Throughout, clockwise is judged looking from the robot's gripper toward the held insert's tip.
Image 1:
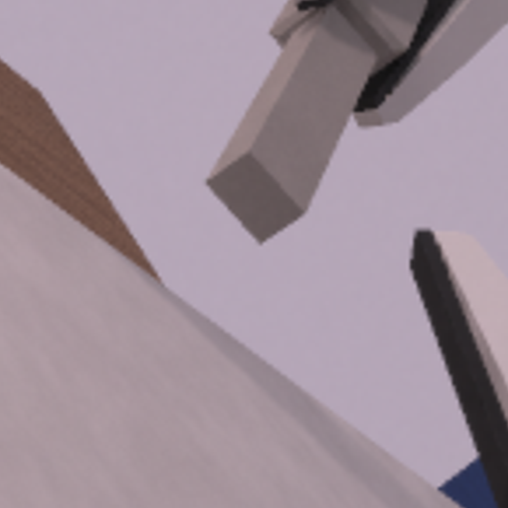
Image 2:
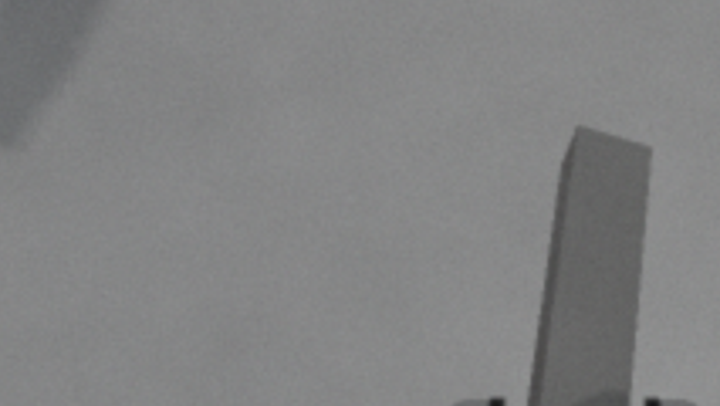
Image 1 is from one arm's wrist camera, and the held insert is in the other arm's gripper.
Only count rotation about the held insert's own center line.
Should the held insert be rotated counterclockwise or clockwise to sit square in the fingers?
Counterclockwise
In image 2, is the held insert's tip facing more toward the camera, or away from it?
Away
